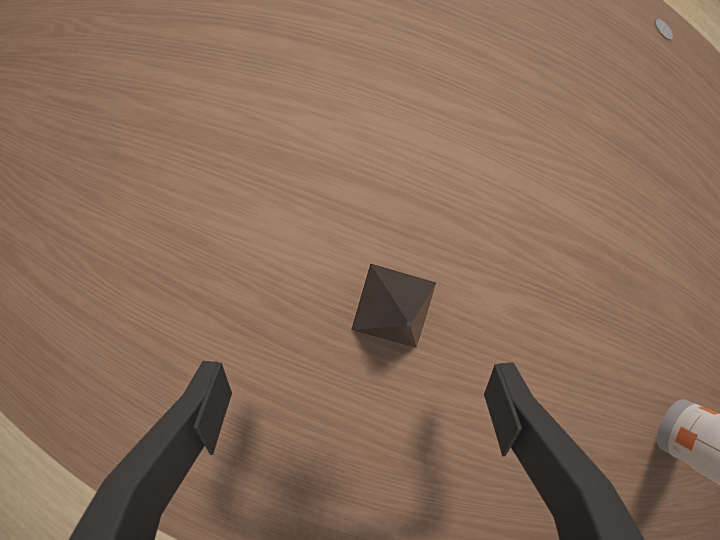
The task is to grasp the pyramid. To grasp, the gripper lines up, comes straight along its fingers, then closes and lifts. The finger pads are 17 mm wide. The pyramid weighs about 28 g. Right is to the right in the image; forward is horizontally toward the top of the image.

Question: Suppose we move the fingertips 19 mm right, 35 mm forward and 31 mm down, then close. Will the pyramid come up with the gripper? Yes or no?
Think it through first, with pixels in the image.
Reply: Open fingertips: (289, 280) and (507, 281)
Their height above the table: 44 mm
Way in: clear.
The fingers overlap it by 22 mm from their tips.
They meet a corner or a slope.
That's too steep for friction to hold.
Answer: No

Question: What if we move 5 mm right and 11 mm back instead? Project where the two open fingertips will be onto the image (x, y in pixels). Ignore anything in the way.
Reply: (241, 407) and (497, 406)

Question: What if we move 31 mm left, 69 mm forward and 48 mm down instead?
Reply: (202, 211) and (393, 209)

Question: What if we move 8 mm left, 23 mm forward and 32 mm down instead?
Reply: (232, 306) and (449, 308)

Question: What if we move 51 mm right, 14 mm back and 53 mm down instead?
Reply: (364, 375) and (539, 367)

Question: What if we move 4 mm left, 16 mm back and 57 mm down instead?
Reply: (258, 373) and (441, 375)

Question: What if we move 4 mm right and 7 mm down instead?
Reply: (243, 373) and (492, 373)

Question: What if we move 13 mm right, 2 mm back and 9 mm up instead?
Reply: (253, 393) and (529, 389)

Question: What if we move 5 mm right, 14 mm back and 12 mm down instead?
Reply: (251, 402) and (488, 401)
